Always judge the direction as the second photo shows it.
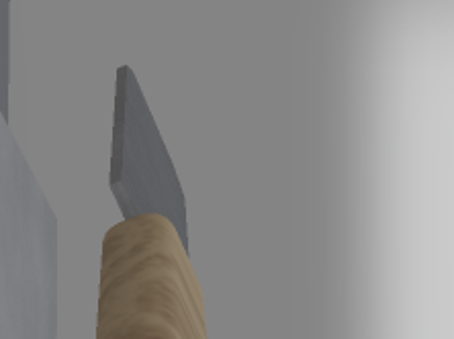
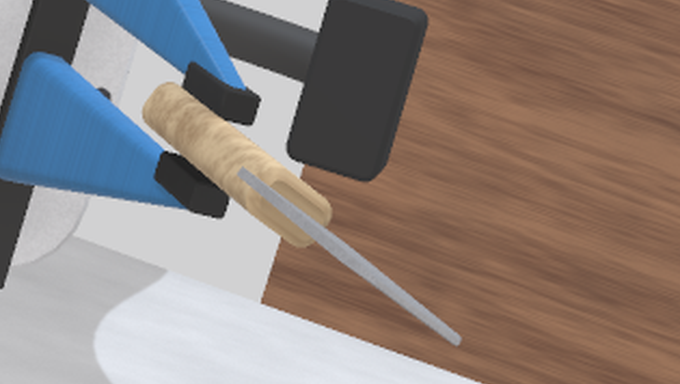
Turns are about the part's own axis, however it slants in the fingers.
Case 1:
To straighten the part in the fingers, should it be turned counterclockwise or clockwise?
counterclockwise
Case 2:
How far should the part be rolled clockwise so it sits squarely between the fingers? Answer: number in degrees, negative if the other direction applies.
-21
